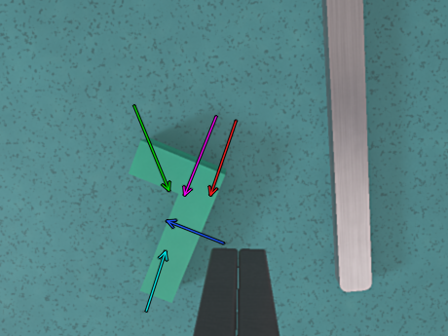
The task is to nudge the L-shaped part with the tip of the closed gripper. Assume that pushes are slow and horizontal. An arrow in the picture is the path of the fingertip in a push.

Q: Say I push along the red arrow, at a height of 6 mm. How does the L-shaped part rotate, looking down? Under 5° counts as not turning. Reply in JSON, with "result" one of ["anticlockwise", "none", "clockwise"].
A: {"result": "clockwise"}
